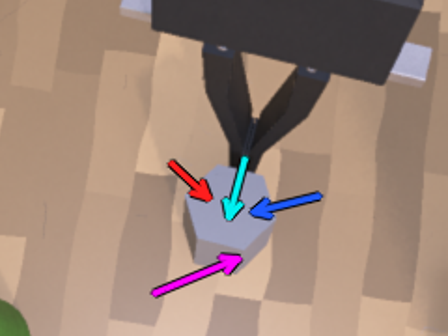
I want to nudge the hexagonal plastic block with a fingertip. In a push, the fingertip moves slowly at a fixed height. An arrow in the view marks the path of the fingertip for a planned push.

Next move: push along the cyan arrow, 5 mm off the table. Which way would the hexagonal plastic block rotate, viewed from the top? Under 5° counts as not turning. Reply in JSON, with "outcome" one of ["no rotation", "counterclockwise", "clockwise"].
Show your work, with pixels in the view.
The push goes from [244, 158] to [229, 216].
In the view, it goes mostly down.
The center of mass is at [227, 221]. Projected to the push's height, it's at [225, 231].
The push's line passes through the center of mass.
Pushing down, through the center of mass, slides it with almost no turn.
Answer: {"outcome": "no rotation"}
